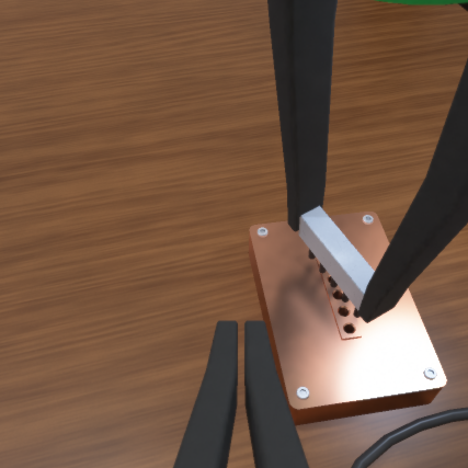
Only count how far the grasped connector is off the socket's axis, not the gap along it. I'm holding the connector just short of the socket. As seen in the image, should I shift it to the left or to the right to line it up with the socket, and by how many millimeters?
To the right, 3 mm

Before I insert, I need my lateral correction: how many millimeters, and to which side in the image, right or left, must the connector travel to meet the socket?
3 mm, right

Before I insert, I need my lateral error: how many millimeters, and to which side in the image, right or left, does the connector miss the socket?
3 mm, left

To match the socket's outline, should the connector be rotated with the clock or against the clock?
with

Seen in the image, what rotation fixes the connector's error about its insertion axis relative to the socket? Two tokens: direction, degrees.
clockwise 21

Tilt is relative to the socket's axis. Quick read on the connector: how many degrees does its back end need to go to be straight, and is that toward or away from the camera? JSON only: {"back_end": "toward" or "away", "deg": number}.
{"back_end": "away", "deg": 7}

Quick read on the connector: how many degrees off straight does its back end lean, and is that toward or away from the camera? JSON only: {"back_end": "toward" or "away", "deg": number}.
{"back_end": "toward", "deg": 7}

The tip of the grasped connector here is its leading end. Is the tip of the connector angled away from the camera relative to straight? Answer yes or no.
yes

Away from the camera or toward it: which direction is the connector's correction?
Toward the camera.

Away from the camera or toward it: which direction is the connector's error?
Away from the camera.

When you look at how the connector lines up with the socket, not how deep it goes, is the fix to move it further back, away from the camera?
No
